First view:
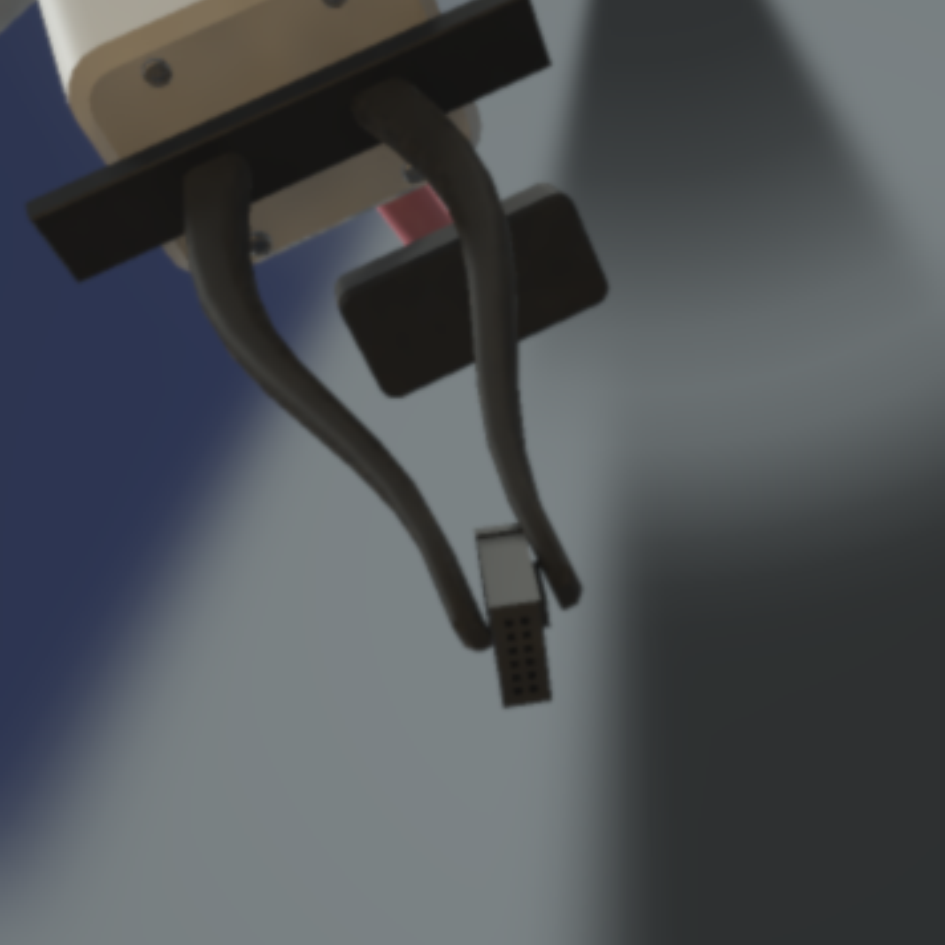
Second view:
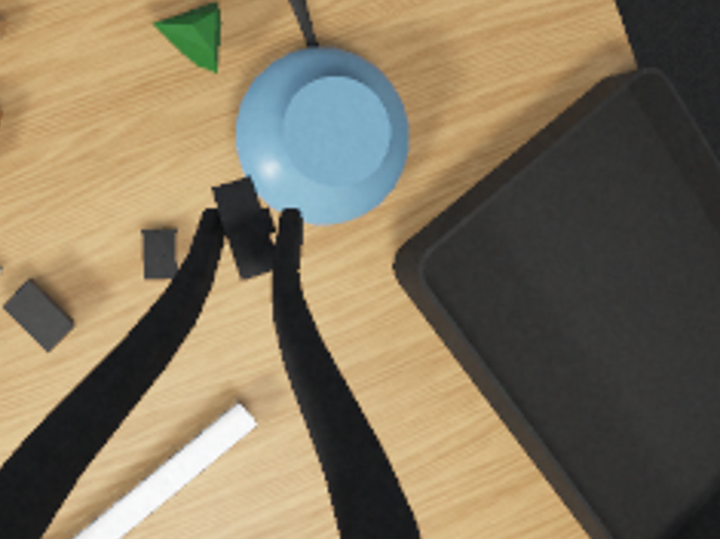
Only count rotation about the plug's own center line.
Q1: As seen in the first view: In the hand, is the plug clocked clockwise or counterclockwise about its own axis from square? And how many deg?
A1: 18° clockwise

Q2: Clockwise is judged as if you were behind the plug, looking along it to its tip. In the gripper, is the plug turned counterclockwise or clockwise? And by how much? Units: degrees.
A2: 18° counterclockwise

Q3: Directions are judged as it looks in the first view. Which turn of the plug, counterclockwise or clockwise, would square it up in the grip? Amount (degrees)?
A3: 18° counterclockwise

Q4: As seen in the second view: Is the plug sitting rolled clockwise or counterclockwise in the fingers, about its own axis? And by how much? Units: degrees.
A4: 18° counterclockwise
